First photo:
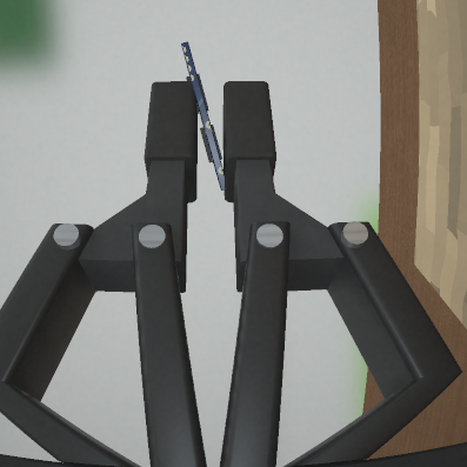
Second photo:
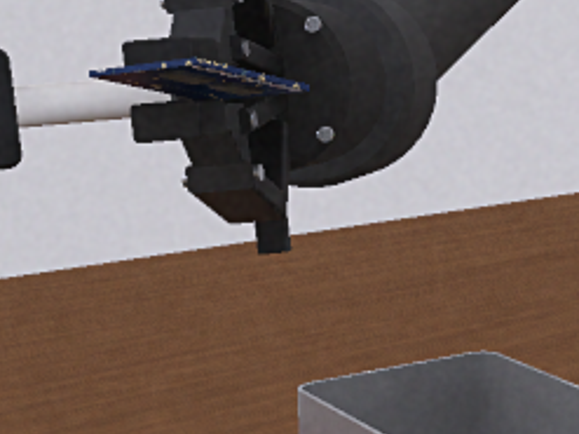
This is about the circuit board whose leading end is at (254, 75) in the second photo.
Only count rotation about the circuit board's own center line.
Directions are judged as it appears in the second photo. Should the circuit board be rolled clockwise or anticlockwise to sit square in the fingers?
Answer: Anticlockwise
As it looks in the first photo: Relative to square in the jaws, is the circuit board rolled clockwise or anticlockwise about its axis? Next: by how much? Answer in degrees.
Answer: 15° anticlockwise
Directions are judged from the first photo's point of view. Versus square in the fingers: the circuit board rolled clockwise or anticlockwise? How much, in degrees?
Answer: 15° anticlockwise
